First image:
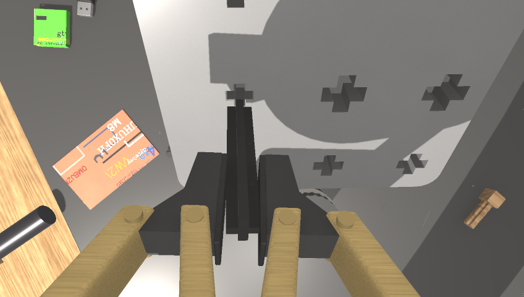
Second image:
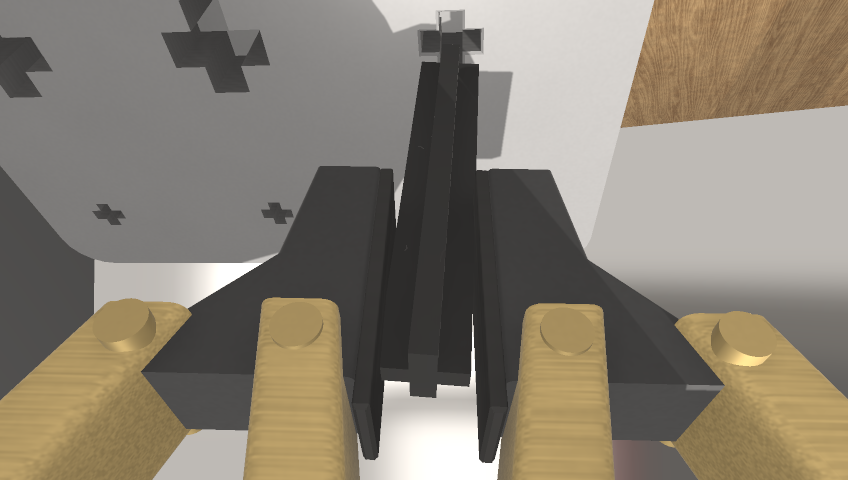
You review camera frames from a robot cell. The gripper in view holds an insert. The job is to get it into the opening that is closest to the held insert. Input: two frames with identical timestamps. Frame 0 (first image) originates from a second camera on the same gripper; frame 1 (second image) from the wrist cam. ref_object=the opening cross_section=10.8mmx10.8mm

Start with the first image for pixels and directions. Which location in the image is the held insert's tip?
(239, 109)

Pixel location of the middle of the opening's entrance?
(239, 95)

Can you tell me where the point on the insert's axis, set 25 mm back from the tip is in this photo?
(240, 153)

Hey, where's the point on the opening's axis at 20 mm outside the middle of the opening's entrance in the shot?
(238, 127)

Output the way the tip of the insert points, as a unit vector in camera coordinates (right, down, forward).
[-0.07, -0.67, 0.73]

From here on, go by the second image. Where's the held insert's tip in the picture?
(450, 70)

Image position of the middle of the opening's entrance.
(450, 42)

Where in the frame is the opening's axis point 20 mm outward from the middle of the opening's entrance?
(449, 107)

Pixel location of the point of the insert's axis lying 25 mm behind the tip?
(441, 171)

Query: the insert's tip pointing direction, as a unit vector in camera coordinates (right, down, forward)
[0.08, -0.76, 0.64]

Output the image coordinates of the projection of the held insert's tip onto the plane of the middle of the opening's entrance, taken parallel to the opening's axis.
(450, 42)

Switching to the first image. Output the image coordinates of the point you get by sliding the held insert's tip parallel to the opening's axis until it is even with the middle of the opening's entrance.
(239, 95)

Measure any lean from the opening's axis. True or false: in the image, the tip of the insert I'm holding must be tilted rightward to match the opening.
True

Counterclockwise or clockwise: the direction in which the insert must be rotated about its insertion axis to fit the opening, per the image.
counterclockwise

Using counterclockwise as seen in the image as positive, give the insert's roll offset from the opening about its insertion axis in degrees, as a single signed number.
-3

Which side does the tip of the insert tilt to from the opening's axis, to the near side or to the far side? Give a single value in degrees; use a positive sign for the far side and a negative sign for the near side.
1
